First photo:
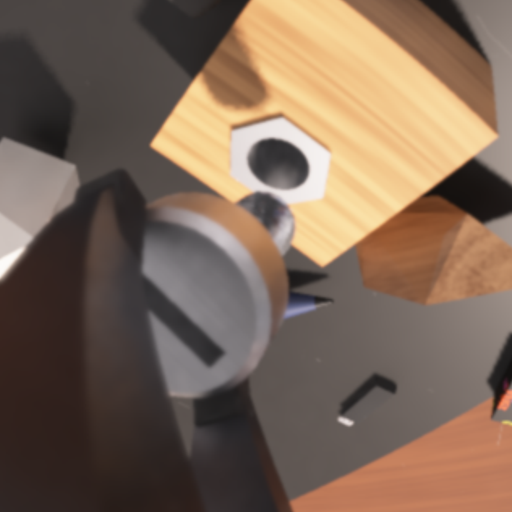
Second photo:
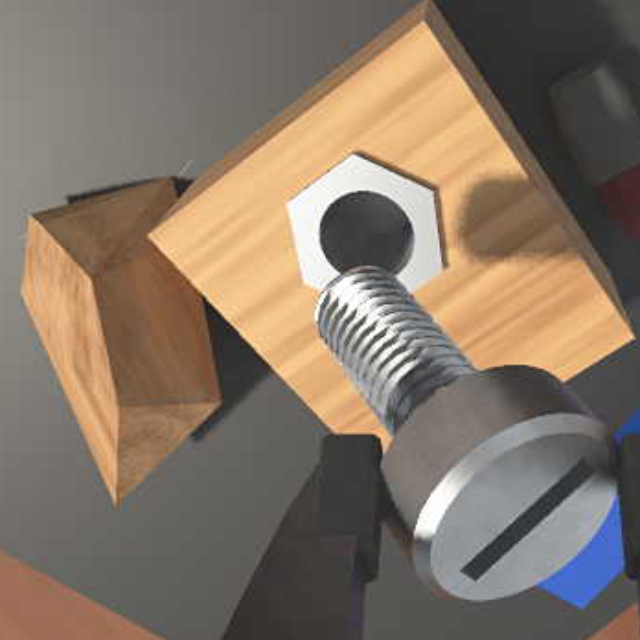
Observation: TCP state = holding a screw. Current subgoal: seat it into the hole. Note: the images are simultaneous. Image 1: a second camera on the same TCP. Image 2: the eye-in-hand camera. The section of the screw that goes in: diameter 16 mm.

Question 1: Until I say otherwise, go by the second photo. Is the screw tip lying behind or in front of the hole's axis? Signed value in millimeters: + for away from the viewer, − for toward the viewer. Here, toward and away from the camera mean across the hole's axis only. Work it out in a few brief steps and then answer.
The second photo: leading end at (359, 308), hole at (366, 238)
The first photo: leading end at (263, 224), hole at (278, 164)
Let g be the gap along the axis, d the offset away from the second photo's camera, and s the offset to the right in the second photo
s ≈ 1.4 mm
In the second photo it looks 11.0 mm out along the axis: 0.33 g + 0.94 d - 0.01 s = 11.0
In the first photo it looks 13.7 mm out along the axis: 0.65 g - 0.28 d - 0.71 s = 13.7
Solving: g = 24.0 mm, d = 3.3 mm
So: 3.3

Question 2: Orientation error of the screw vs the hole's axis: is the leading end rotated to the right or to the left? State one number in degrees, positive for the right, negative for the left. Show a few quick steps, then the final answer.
Leading end at (359, 308)
50 mm back along its center line: (512, 501)
If it were straight, that would be at (320, 478)
The difference has a component of 197.1 px to the right
At about 8.21 px/mm, that's 197.1 / 8.21 = 24.0 mm
Its rear end leans asin(24.0 / 50) = 29° that way, so its leading end points to the left
So: -29

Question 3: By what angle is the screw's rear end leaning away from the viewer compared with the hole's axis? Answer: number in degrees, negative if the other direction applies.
1
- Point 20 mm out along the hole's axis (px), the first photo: (256, 214)
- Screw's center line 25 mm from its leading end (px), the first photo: (229, 255)
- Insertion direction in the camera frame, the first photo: [0.38, -0.73, 0.57]
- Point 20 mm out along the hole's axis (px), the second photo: (356, 278)
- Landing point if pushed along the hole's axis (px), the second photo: (370, 256)
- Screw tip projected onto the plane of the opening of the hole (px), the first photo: (289, 161)

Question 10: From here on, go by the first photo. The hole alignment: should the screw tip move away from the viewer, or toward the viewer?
Away
